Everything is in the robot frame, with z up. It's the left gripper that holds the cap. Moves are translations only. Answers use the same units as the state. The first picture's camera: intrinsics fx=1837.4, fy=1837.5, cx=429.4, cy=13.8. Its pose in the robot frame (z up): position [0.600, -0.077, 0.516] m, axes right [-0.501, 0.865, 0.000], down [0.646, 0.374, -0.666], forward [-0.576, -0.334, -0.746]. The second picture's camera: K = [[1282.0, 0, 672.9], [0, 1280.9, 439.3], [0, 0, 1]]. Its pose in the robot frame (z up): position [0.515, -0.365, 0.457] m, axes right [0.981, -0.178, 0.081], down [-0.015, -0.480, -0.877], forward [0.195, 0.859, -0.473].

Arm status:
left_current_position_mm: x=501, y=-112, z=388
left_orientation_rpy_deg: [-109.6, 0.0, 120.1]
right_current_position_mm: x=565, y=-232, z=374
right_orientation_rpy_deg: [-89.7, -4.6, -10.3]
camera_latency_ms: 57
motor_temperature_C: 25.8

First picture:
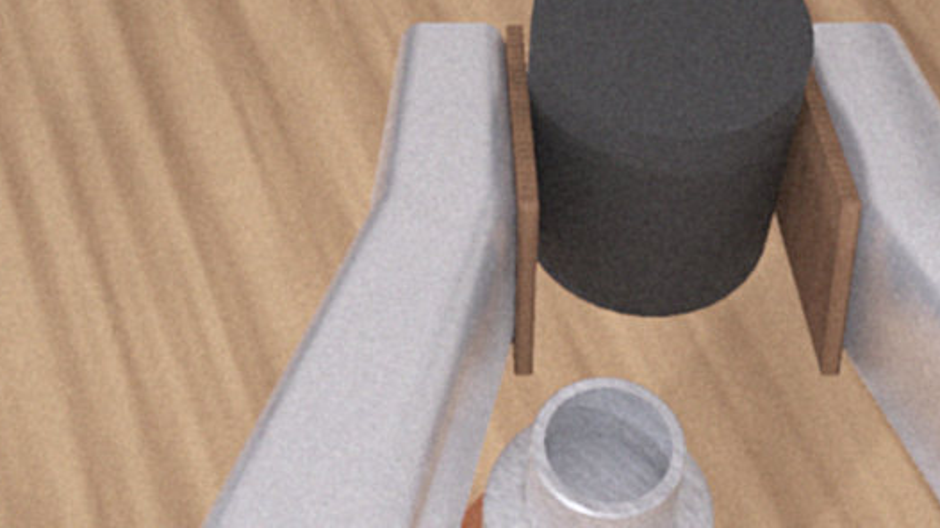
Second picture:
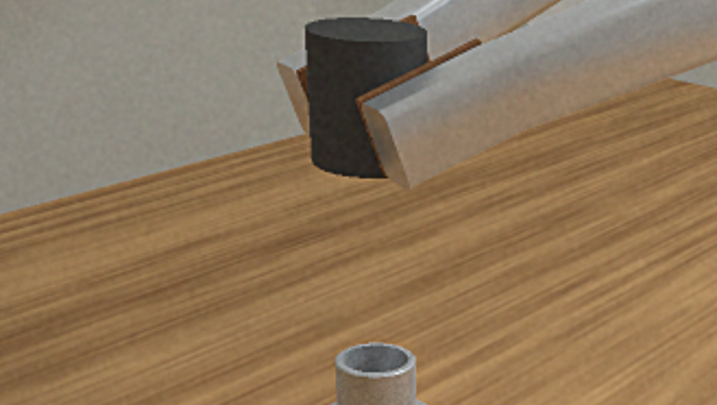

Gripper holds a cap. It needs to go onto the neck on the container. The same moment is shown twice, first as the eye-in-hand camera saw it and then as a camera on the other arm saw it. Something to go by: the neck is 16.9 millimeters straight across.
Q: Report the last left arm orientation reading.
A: [-109.6, 0.0, 120.1]
